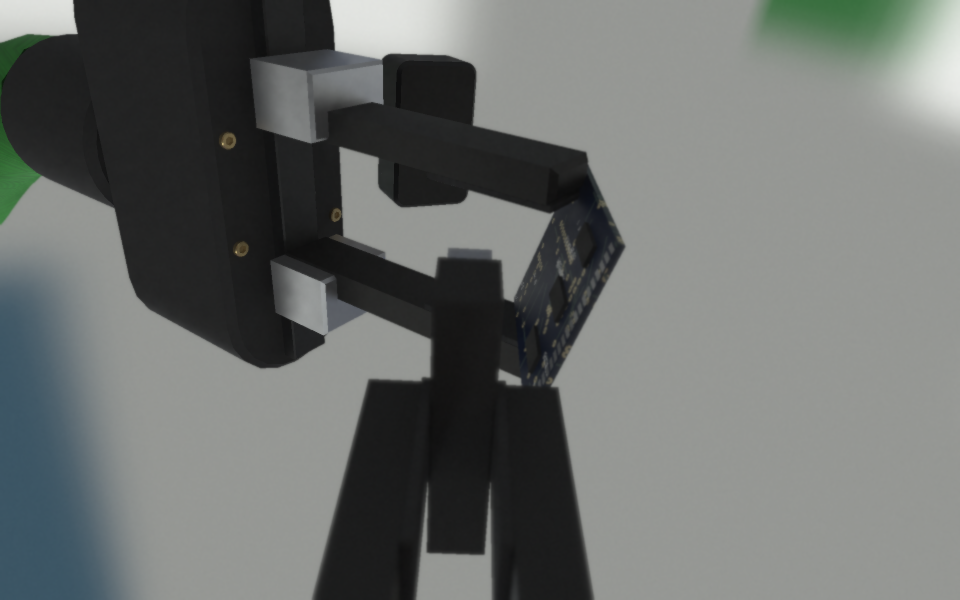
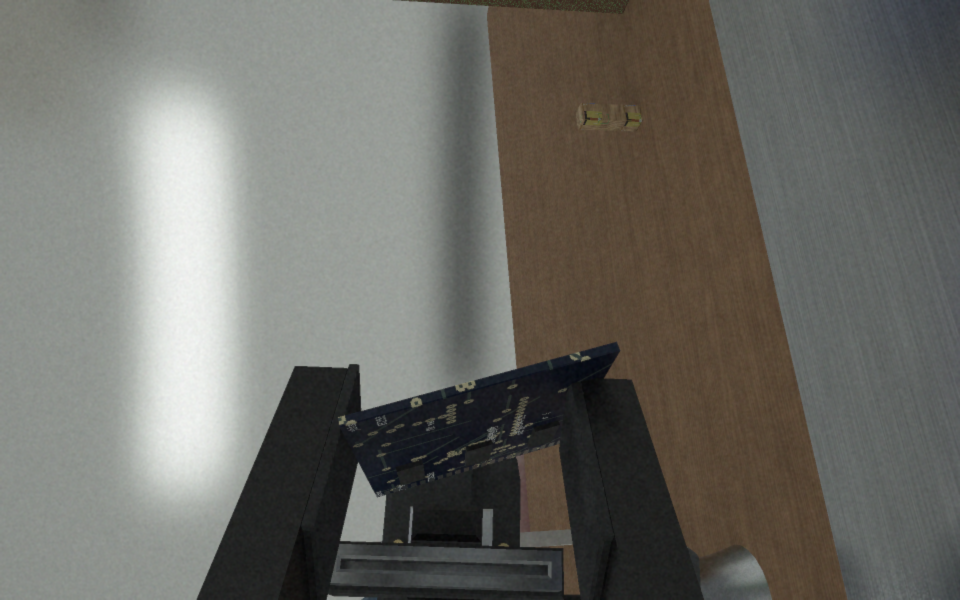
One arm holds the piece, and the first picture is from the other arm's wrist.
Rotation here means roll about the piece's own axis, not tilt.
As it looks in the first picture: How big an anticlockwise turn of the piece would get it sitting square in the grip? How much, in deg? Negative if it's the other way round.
18
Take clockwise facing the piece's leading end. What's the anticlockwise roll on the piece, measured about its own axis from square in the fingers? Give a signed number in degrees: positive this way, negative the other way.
-18
